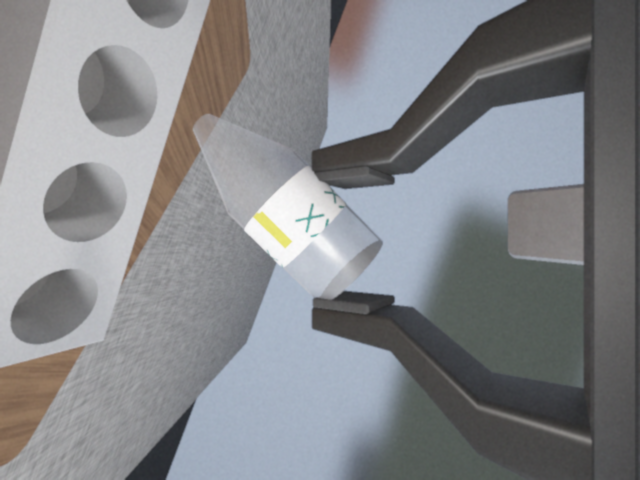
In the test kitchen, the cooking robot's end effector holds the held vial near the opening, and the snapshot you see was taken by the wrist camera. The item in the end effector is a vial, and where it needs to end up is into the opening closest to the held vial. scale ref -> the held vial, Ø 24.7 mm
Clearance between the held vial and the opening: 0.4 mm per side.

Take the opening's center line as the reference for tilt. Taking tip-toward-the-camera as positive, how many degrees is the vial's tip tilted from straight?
17.2 degrees
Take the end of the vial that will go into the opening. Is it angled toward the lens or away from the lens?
Toward the lens
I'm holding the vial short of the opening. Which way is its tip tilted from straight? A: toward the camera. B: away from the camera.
A
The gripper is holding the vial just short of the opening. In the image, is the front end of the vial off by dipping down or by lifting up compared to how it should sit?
up
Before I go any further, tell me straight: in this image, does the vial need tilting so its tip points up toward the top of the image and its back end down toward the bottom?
No
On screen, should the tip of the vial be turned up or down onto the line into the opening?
down
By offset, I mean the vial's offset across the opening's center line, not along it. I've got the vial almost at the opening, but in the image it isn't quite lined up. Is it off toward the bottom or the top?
bottom
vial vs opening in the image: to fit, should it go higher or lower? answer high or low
high
